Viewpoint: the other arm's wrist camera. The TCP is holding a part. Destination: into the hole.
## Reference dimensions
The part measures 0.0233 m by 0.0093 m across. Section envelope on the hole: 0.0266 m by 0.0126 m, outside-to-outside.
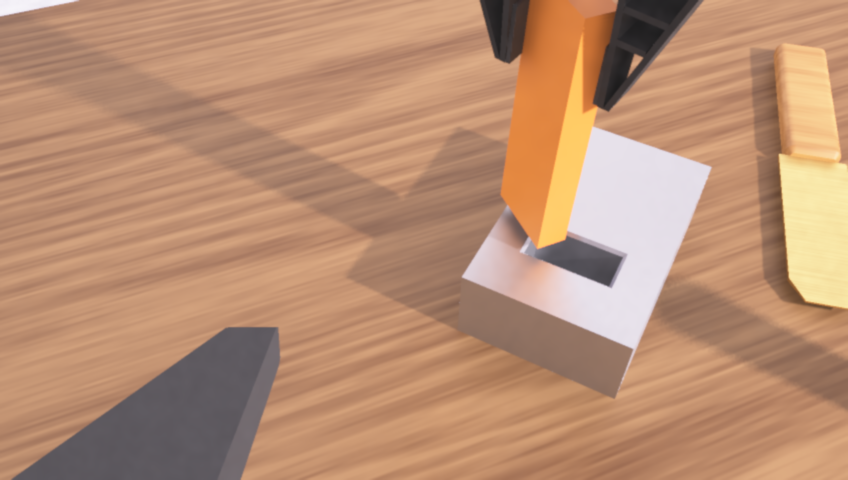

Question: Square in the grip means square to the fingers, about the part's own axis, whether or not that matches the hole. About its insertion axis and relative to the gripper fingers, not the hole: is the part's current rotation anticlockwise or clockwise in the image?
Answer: clockwise

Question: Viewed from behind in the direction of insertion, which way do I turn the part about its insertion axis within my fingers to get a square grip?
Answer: Anticlockwise

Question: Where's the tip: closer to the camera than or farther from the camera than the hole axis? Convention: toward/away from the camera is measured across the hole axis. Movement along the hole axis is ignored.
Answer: Farther

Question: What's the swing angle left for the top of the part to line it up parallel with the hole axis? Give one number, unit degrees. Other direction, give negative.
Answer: 1

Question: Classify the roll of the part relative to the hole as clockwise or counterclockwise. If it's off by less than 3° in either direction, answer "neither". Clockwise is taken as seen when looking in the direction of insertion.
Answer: Clockwise

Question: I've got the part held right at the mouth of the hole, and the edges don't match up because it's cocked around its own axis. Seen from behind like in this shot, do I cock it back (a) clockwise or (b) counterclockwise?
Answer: b
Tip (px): x=532, y=216
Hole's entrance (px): x=573, y=253
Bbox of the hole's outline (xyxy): [524, 223, 623, 284]
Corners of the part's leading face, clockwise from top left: x=500, y=194, x=527, y=186, x=565, y=239, x=537, y=248
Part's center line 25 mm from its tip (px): x=543, y=156
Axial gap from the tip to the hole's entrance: 0.39 cm
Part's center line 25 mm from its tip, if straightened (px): x=542, y=155
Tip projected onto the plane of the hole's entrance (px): x=530, y=225
